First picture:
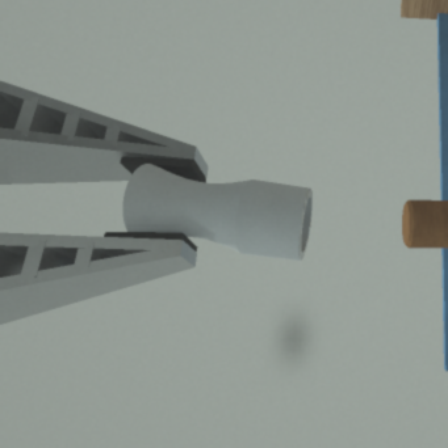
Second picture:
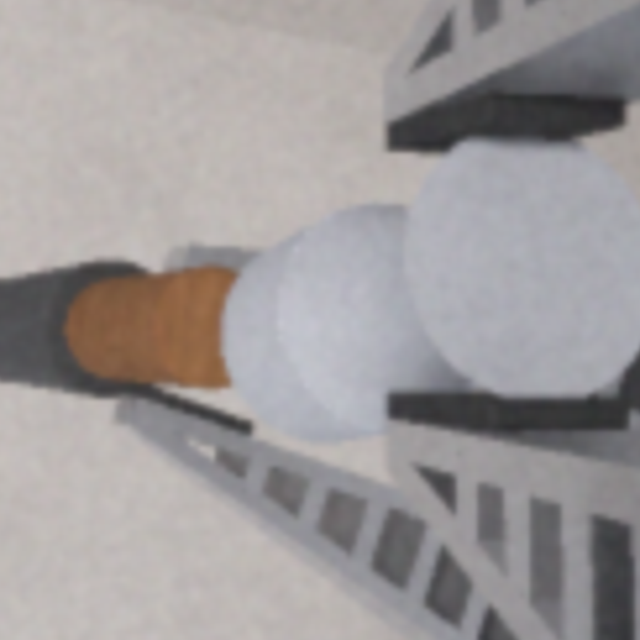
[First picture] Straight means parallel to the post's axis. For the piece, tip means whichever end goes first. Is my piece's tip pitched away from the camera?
No.
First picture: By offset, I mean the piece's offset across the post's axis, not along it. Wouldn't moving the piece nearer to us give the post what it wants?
No
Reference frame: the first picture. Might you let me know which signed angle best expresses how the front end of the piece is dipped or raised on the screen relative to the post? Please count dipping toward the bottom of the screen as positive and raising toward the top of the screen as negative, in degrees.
+7°
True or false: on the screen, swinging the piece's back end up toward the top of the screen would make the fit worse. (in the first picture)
True
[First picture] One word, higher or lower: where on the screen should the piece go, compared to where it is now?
higher
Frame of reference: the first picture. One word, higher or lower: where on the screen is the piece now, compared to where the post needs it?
lower
